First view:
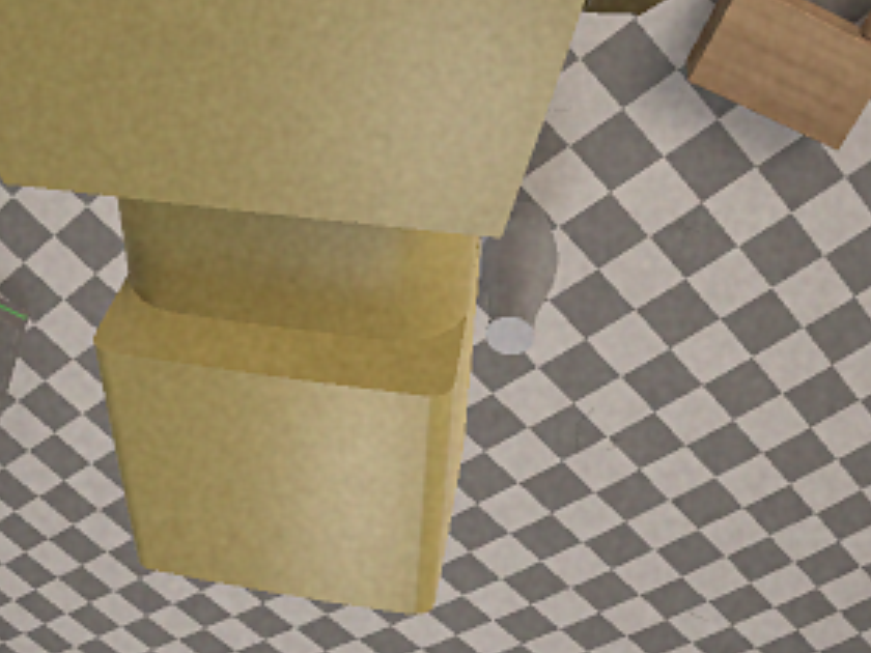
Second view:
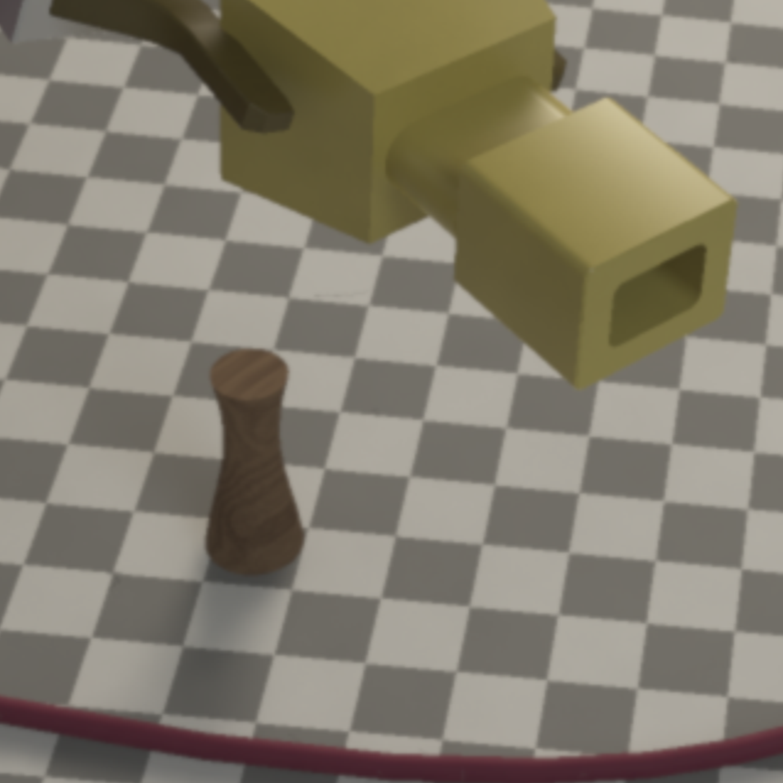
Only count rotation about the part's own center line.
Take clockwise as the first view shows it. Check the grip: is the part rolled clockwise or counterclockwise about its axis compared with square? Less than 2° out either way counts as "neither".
clockwise
